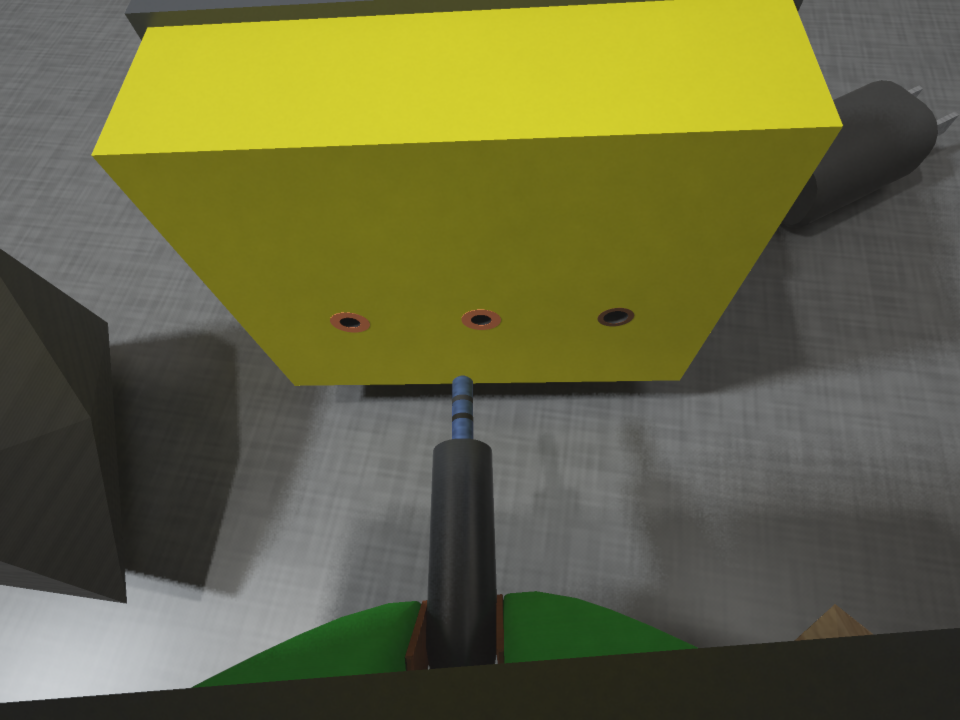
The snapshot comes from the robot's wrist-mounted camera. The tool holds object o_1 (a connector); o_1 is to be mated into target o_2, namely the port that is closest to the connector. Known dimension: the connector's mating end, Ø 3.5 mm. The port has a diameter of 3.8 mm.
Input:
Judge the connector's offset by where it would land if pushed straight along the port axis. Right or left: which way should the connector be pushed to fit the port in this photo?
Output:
It should be pushed to the right.
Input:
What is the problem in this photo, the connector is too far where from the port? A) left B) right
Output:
A
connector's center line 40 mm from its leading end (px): (462, 632)
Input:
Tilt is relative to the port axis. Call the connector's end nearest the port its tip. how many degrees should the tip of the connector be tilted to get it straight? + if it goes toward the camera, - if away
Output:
+10.1°
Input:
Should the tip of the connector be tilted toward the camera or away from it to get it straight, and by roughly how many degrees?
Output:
Toward the camera, 10.1°
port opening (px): (481, 319)
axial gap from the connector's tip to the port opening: 12.0 mm
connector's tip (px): (462, 379)
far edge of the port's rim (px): (480, 325)
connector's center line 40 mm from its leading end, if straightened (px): (455, 637)
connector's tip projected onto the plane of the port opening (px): (464, 320)
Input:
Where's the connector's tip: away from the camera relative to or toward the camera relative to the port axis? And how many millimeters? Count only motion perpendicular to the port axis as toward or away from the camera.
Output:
away, 0.1 mm
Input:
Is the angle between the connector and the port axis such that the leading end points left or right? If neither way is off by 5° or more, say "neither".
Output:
neither
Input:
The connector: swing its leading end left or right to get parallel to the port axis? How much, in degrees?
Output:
right, 1.3°
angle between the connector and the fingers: 54.7°
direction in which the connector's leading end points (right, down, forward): [-0.02, -0.80, 0.59]
